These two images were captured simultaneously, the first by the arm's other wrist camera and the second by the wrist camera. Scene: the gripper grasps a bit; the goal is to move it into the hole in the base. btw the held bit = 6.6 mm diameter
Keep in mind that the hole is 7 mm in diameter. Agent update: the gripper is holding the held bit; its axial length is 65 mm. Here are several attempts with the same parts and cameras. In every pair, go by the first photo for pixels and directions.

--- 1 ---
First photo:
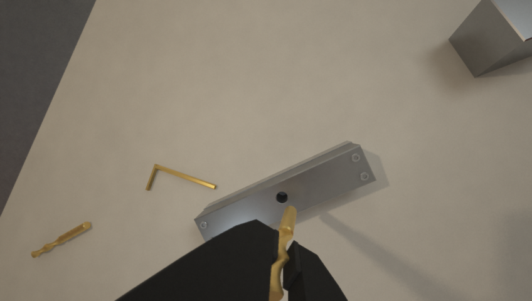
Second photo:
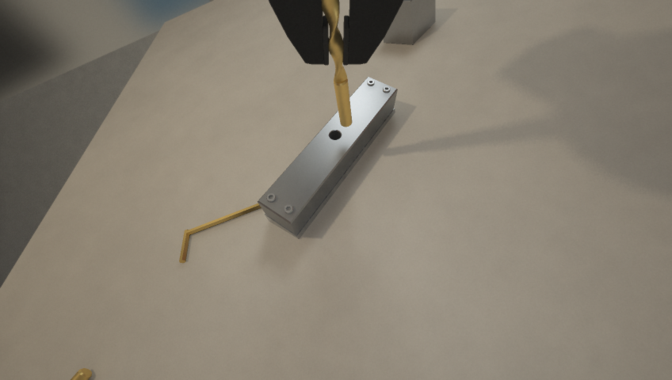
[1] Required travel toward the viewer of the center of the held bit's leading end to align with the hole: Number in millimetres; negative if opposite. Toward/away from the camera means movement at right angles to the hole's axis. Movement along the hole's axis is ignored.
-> 3.7
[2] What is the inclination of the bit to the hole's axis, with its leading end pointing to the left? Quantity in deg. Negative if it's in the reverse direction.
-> -5
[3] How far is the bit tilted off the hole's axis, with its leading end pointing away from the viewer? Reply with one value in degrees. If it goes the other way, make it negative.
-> 3
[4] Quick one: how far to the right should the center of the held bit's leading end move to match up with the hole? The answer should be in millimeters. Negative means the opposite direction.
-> -5.4
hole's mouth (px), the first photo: (281, 197)
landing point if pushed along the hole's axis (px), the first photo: (290, 204)

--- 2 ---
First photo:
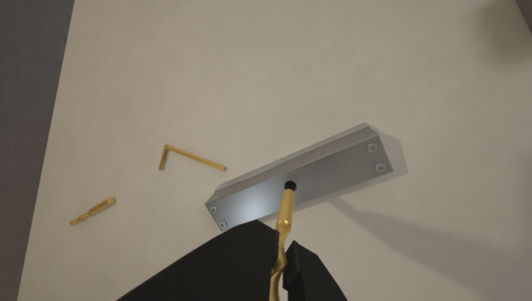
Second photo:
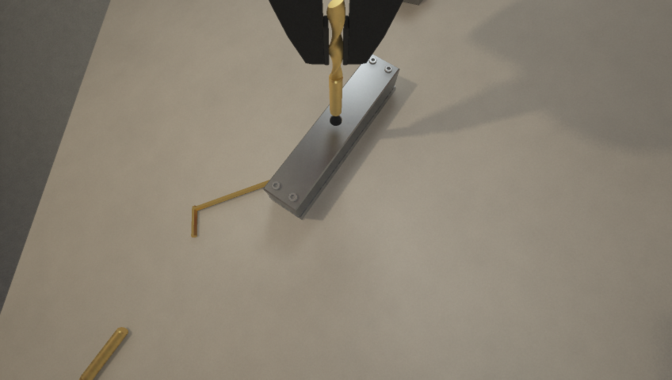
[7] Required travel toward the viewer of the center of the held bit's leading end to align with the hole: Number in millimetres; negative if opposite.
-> -0.1
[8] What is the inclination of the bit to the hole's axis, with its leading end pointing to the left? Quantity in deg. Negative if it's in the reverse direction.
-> 0
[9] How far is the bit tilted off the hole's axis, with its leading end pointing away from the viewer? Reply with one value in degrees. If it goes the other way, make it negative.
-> 0
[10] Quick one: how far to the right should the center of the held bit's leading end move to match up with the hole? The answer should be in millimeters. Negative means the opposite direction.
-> 0.1
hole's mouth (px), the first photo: (290, 186)
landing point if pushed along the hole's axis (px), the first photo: (290, 186)

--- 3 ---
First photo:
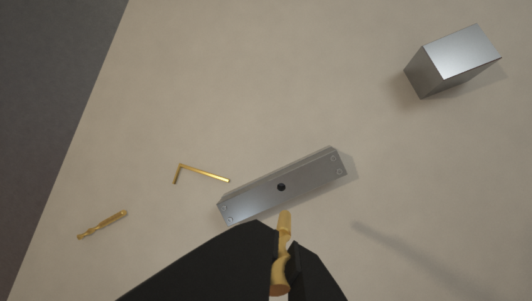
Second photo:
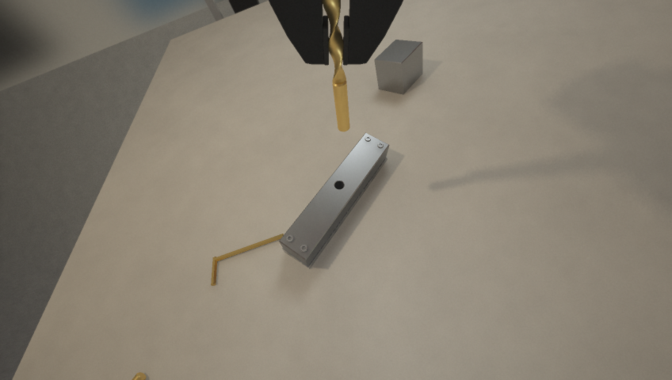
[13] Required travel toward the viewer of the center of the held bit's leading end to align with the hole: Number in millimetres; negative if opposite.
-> -1.4
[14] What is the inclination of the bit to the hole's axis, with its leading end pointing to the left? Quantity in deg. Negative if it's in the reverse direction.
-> -2
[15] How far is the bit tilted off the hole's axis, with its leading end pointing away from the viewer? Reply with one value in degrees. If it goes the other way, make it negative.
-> 8
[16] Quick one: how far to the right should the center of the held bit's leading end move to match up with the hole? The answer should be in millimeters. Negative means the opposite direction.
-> -3.0
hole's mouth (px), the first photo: (281, 187)
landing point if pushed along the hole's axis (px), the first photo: (284, 185)

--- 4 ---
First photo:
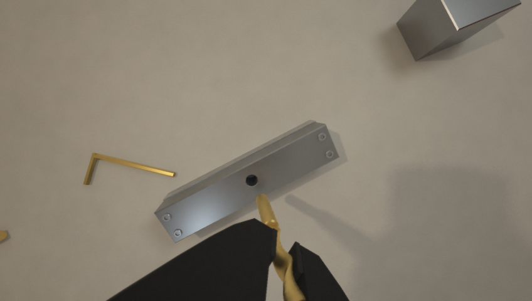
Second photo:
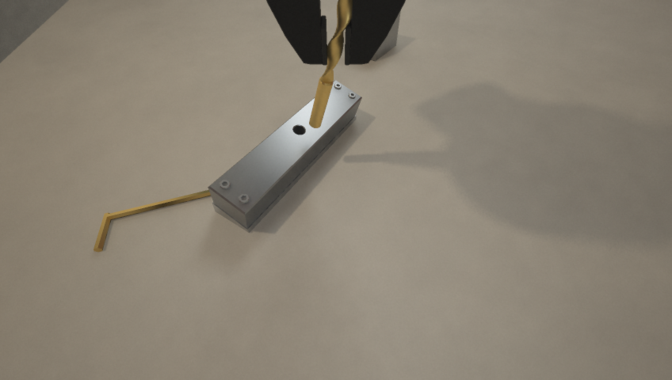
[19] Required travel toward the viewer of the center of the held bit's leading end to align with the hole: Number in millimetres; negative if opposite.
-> 7.8
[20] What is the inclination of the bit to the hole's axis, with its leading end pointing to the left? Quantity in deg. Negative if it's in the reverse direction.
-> 2
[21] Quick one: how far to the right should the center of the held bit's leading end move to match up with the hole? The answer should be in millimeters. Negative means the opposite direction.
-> -3.2
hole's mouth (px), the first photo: (251, 180)
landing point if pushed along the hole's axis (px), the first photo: (259, 191)

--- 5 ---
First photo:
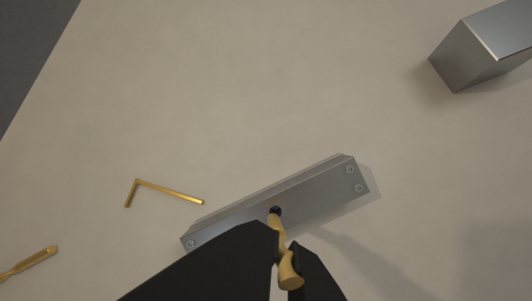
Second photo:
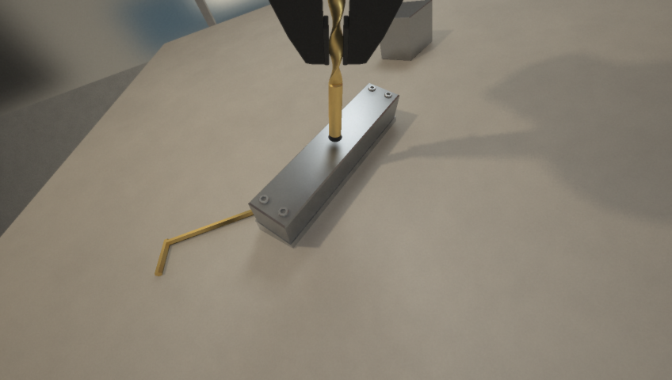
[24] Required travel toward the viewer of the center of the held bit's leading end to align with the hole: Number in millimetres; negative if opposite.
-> 2.3
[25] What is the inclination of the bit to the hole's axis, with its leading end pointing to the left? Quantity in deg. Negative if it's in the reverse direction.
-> 4
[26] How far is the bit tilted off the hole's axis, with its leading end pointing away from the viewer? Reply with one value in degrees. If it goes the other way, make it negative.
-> 6
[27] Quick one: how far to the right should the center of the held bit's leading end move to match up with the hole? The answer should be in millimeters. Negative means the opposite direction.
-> 1.5
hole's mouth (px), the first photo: (275, 212)
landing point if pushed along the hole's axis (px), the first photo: (273, 216)

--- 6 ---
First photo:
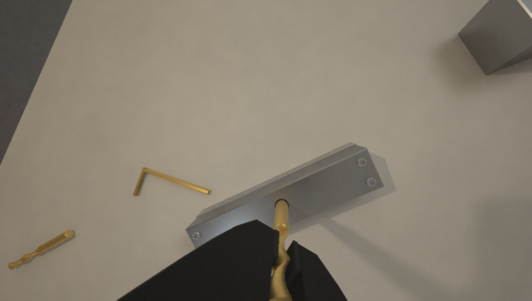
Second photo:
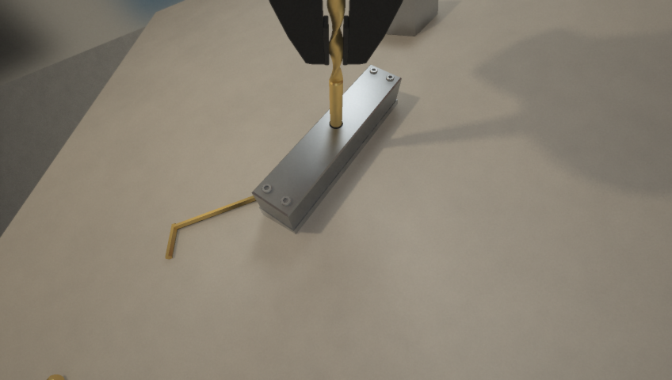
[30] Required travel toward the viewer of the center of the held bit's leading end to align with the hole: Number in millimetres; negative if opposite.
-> 0.0
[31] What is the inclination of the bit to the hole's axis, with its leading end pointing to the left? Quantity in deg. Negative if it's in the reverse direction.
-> 0
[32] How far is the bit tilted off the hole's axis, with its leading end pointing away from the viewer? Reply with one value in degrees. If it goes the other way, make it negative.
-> 0
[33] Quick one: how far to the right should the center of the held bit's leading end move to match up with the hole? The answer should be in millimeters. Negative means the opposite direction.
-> 0.0
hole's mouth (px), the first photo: (281, 205)
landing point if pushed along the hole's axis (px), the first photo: (281, 205)
